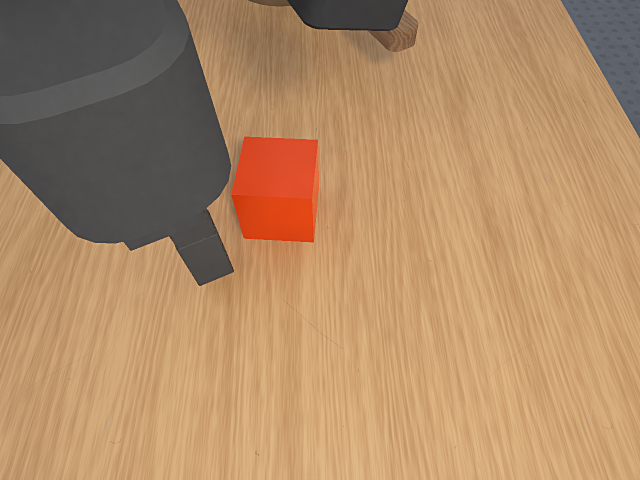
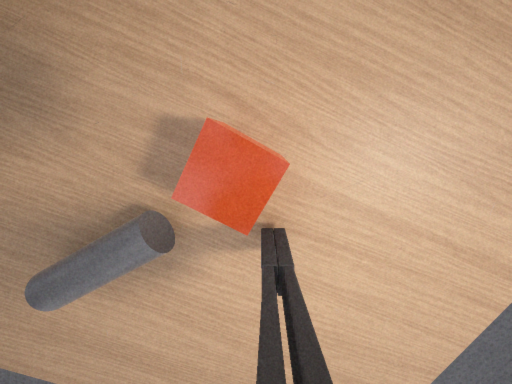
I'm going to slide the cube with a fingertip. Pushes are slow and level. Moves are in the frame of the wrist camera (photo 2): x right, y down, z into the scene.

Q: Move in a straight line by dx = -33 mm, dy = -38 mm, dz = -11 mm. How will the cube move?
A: It slides, and turns clockwise by about 35° (seen from above).

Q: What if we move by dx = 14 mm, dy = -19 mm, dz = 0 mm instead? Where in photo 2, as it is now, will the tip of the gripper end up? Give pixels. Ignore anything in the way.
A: [292, 213]
